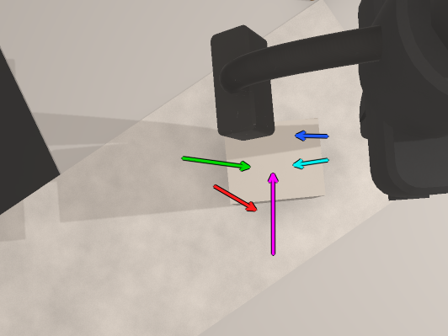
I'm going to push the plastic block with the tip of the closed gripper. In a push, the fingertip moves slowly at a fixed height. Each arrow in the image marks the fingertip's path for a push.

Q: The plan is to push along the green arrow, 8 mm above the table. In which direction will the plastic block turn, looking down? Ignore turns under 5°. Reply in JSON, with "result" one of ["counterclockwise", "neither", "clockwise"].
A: {"result": "neither"}
